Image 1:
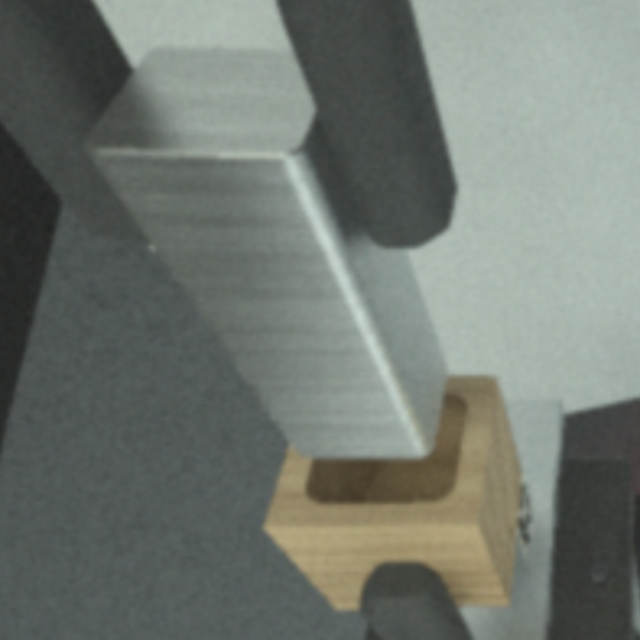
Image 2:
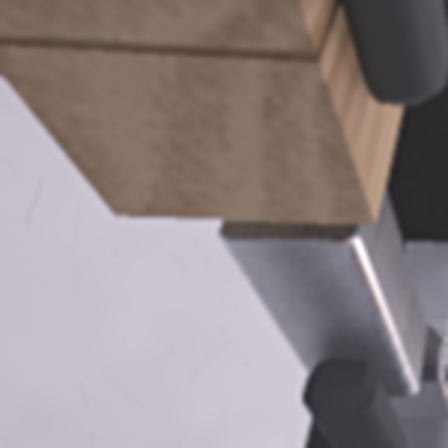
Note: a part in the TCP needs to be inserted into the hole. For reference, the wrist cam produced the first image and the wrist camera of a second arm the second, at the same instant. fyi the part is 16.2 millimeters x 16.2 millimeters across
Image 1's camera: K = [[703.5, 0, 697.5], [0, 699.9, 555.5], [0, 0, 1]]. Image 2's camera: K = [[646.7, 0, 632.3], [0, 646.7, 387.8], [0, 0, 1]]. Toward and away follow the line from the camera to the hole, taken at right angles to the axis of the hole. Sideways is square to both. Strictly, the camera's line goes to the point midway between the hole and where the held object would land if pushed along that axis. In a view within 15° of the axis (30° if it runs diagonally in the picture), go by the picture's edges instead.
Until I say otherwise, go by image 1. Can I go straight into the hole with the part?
Yes. It's lined up and straight, so guide it straight in.

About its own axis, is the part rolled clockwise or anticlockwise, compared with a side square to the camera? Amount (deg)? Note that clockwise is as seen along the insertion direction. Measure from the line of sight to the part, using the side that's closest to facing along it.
28° clockwise

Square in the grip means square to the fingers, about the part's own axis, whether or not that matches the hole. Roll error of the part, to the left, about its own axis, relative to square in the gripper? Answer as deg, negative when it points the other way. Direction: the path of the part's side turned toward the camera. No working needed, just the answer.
0

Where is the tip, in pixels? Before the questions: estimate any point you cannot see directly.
(375, 408)

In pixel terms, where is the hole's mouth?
(389, 445)

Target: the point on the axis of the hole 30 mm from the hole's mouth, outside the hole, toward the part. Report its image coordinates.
(290, 249)

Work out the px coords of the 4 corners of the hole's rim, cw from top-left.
(331, 393), (470, 393), (453, 503), (299, 504)

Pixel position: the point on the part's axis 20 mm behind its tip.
(308, 272)

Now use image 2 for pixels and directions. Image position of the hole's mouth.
(277, 139)

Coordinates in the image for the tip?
(300, 193)

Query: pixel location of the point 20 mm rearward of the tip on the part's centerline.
(347, 295)

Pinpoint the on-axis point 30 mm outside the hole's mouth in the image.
(352, 302)

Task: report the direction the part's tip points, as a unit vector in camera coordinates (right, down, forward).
[0.09, -0.52, -0.85]

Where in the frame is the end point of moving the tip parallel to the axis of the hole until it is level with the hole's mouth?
(277, 143)

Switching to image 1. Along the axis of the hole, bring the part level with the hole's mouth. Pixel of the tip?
(394, 446)
